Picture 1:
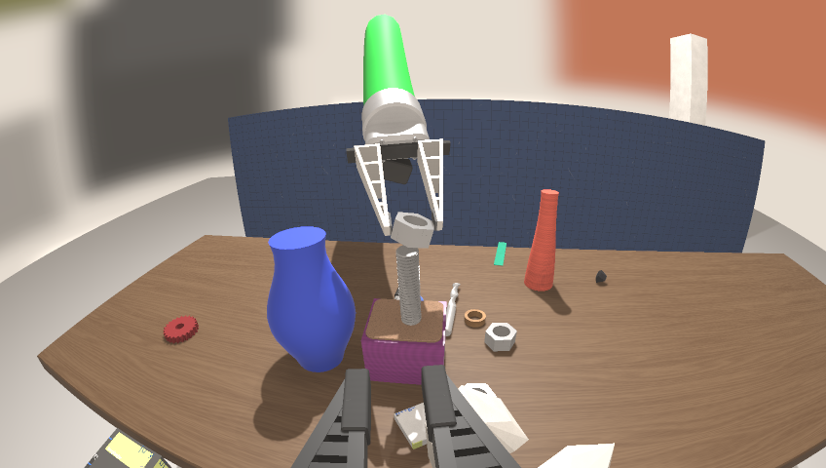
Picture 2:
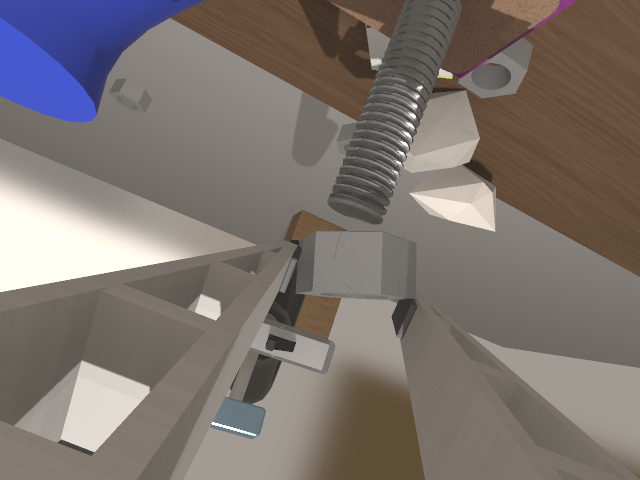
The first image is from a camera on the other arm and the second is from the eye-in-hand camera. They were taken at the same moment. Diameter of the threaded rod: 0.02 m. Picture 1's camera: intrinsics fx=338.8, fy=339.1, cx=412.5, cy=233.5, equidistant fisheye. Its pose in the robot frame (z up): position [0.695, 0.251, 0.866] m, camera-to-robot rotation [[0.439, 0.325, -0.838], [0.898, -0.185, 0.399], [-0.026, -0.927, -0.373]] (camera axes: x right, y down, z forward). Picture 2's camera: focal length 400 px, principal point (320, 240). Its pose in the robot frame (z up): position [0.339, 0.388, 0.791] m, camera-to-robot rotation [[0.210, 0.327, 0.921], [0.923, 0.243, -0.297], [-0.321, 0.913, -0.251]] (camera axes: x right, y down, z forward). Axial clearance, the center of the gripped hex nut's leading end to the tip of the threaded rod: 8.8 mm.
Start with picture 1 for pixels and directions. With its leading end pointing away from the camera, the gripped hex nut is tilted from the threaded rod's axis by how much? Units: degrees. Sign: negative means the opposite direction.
-6

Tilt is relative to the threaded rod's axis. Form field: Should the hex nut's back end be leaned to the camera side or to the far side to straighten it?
The back end should be leaned 6° to the camera side.

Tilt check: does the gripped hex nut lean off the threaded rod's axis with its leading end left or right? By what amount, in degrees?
Left, 17 deg

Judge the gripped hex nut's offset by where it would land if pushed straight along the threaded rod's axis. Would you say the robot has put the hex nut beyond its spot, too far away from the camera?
Yes

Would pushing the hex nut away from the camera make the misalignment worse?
Yes

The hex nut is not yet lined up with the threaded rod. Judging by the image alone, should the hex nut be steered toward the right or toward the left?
Toward the left

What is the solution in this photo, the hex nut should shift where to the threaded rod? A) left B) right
A
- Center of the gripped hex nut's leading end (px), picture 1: (410, 238)
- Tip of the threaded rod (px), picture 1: (407, 250)
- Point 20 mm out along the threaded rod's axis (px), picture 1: (405, 229)
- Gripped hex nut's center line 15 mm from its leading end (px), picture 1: (414, 222)
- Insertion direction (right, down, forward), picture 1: [0.04, 0.87, 0.49]
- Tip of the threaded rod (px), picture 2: (354, 213)
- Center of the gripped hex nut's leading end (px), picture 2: (356, 241)
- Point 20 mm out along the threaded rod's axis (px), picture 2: (332, 271)
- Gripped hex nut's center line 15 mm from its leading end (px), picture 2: (354, 289)
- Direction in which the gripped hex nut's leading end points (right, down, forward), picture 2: [0.06, -0.98, 0.19]
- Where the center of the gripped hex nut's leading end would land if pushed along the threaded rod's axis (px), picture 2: (365, 216)
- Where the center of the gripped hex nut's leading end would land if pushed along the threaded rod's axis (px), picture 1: (410, 247)
